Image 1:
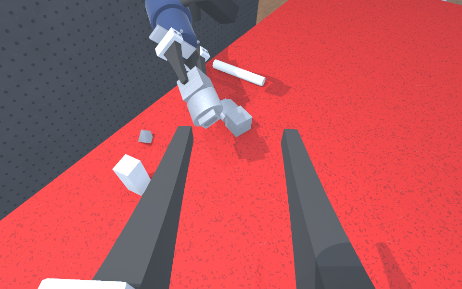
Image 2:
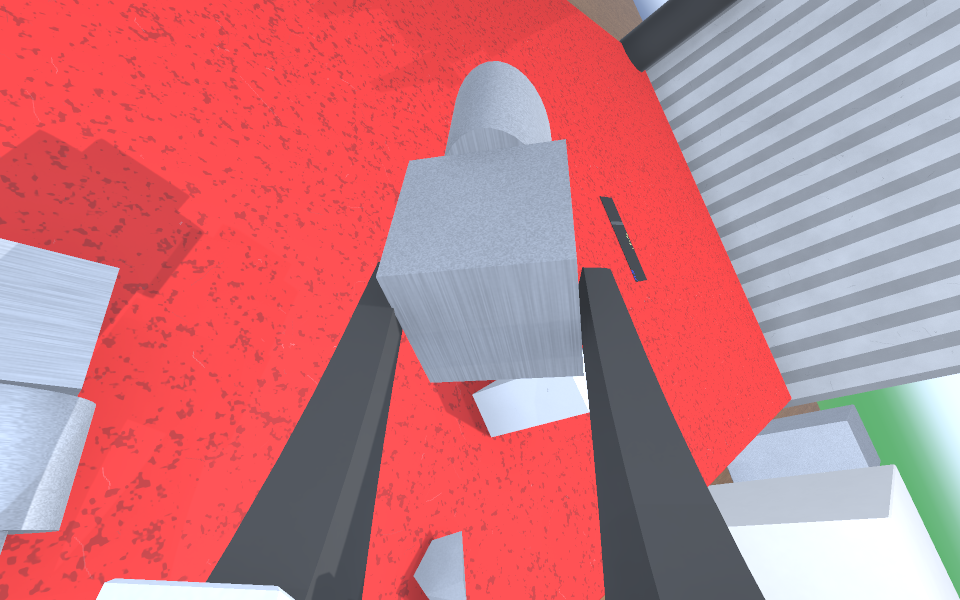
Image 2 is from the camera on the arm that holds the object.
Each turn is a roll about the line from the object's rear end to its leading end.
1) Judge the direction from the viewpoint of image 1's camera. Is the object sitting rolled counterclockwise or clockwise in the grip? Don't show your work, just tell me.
clockwise
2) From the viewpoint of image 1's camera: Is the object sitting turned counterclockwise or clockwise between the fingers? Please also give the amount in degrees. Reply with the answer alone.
11° clockwise
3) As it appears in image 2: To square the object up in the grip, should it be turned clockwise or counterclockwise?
clockwise
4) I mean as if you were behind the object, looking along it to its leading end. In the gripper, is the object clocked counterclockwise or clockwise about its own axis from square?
counterclockwise
